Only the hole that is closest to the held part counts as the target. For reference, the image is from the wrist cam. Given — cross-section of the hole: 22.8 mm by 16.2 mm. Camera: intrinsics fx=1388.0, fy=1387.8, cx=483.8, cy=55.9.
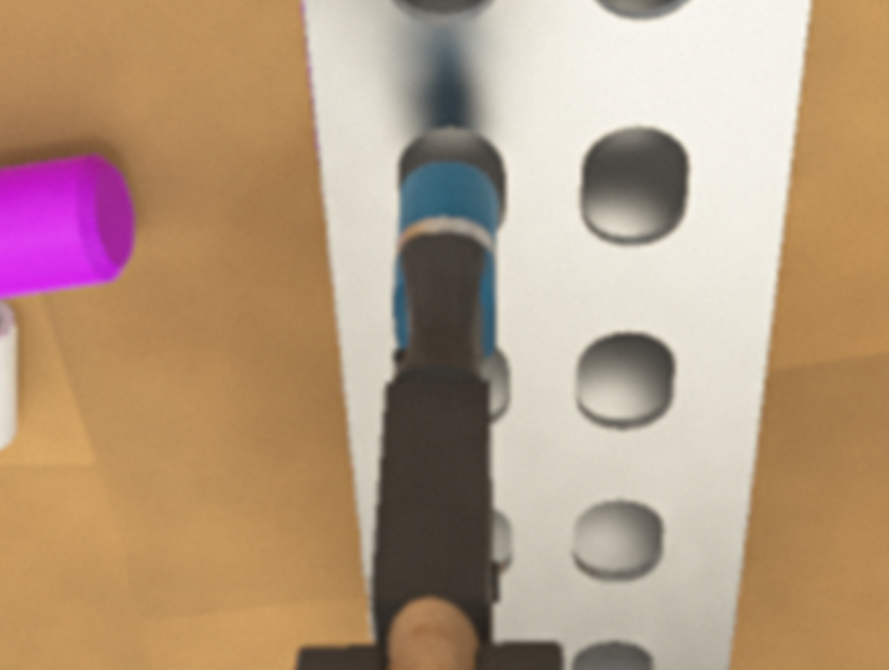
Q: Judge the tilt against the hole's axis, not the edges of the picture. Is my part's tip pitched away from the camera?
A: No.
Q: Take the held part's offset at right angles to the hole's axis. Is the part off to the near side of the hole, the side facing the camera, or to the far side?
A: near
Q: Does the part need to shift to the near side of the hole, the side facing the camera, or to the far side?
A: far
